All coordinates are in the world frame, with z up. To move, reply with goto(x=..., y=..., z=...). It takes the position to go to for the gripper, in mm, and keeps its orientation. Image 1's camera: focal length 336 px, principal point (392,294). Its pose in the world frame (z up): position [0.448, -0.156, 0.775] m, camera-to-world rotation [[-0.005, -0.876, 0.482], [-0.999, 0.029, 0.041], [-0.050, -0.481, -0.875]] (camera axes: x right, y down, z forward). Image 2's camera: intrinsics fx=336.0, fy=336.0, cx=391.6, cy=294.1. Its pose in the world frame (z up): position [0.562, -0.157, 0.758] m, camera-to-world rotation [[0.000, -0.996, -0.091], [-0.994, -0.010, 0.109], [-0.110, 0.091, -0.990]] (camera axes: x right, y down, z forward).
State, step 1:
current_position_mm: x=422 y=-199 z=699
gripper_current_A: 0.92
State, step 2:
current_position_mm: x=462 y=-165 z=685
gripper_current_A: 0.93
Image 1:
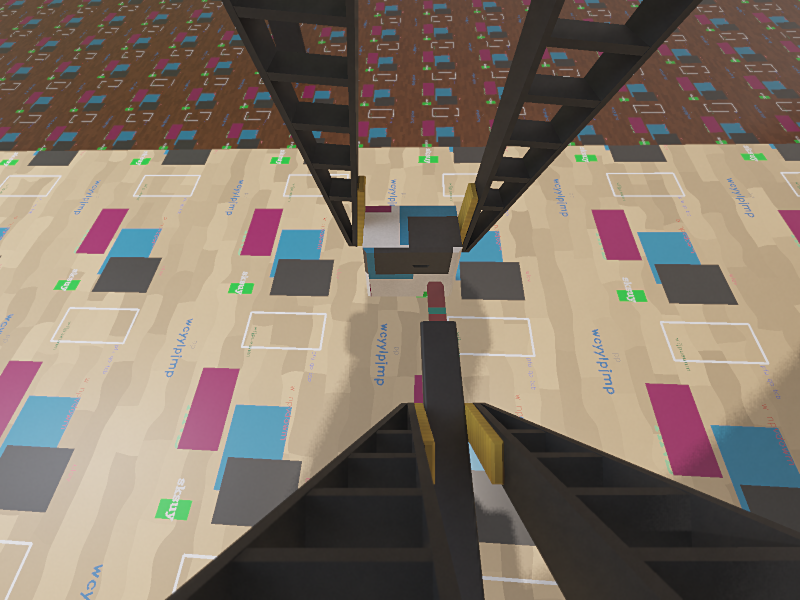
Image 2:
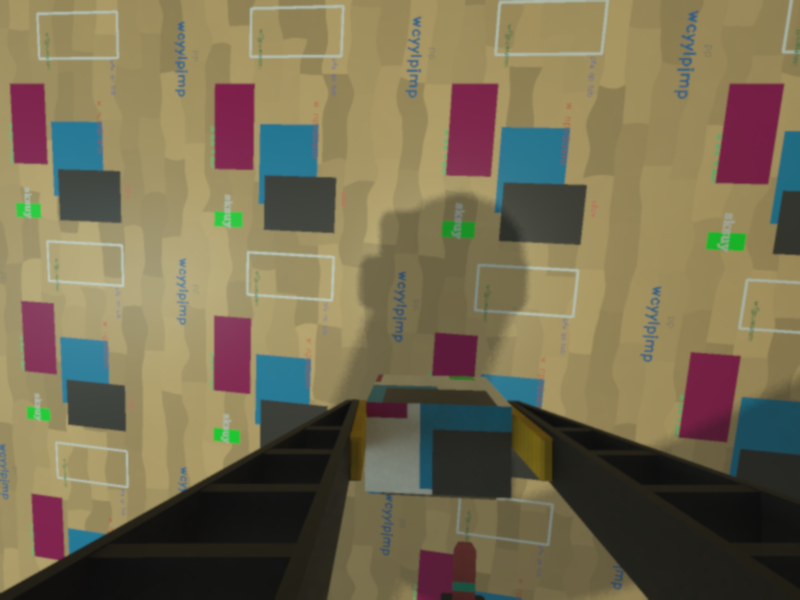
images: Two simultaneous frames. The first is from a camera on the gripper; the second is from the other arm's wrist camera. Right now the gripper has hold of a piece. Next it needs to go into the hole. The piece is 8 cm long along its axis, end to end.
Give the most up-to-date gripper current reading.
0.93 A
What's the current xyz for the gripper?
x=462 y=-165 z=685
